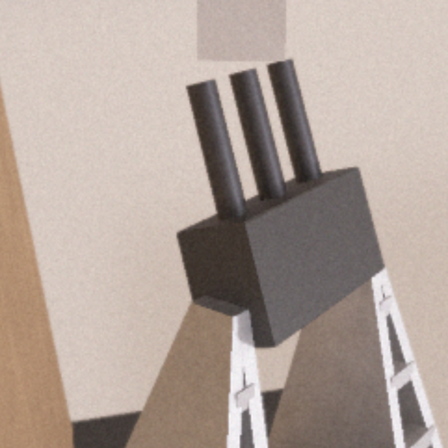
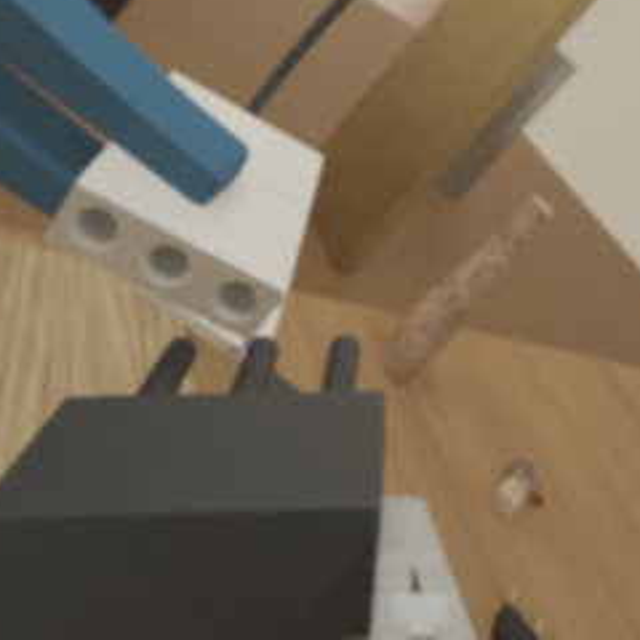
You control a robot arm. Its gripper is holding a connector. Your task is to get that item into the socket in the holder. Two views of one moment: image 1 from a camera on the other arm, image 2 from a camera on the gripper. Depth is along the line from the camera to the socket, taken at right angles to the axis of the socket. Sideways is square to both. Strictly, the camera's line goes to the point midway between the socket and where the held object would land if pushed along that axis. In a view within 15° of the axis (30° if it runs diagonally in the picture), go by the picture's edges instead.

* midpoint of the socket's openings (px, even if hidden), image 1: (241, 45)
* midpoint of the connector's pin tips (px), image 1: (242, 71)
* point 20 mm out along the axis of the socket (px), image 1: (240, 180)
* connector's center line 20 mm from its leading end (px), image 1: (272, 190)
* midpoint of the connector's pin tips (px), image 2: (263, 351)
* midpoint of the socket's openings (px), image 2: (166, 266)
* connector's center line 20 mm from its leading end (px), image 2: (230, 440)
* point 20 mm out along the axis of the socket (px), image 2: (109, 372)
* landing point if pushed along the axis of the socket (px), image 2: (272, 319)
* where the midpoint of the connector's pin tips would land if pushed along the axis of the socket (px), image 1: (242, 32)

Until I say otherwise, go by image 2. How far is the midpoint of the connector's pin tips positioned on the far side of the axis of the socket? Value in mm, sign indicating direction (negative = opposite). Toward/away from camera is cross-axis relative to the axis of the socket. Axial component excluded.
+3

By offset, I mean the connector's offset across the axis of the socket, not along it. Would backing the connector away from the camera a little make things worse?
Yes

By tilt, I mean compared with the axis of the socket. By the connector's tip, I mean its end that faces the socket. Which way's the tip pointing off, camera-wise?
Away from the camera.

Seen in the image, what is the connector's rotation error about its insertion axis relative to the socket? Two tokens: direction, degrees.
anticlockwise 33

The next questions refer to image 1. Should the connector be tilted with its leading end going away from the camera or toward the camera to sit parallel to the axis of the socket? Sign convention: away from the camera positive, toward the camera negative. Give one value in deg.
-7

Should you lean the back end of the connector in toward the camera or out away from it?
away
